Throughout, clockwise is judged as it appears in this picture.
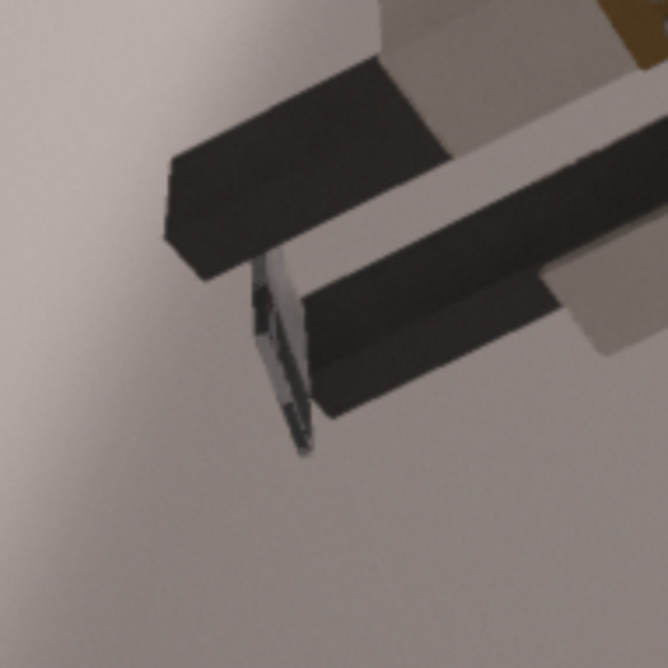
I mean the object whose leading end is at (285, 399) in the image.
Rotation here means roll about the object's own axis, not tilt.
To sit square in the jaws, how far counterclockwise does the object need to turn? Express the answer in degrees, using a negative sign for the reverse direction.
18
